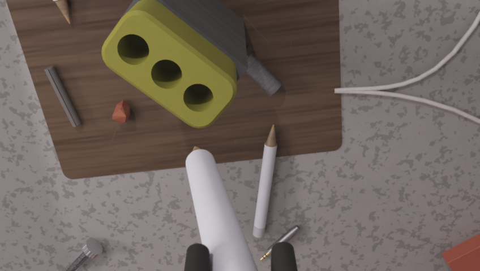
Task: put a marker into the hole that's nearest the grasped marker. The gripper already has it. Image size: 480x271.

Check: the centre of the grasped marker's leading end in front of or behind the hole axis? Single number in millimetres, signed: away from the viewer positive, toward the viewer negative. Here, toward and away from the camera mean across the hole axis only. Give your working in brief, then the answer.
Leading end at (195, 147), hole at (198, 97)
Gap along the axis ≈ 41.1 mm
Pushed straight in, it lands at (201, 109)
Its miss has a component of 11.1 px away from the viewer
Scale that way ≈ 1.84 px/mm
Offset = 11.1 / 1.84 = 6.0 mm
=> 6.0
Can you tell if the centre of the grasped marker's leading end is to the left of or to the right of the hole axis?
Right
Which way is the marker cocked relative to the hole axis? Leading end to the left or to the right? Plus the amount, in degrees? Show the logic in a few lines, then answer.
Leading end at (195, 147)
50 mm back along its center line: (209, 195)
If it were straight, that would be at (184, 217)
The difference has a component of 20.9 px to the right
At about 3.08 px/mm, that's 20.9 / 3.08 = 6.8 mm
Its back end leans asin(6.8 / 50) = 8° that way, so its leading end points to the left
=> Left, 8 degrees
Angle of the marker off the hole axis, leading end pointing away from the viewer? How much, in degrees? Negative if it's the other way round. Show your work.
Leading end at (195, 147)
50 mm back along its center line: (209, 195)
If it were straight, that would be at (184, 217)
The difference has a component of 23.9 px toward the viewer
At about 2.55 px/mm, that's 23.9 / 2.55 = 9.4 mm
Its back end leans asin(9.4 / 50) = 11° that way, so its leading end points away from the viewer
=> 11
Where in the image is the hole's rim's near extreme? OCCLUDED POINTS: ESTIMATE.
(200, 84)
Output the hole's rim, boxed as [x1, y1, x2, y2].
[183, 83, 213, 111]
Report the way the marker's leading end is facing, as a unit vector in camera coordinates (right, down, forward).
[-0.18, -0.28, 0.94]
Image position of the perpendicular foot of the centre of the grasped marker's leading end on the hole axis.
(191, 133)
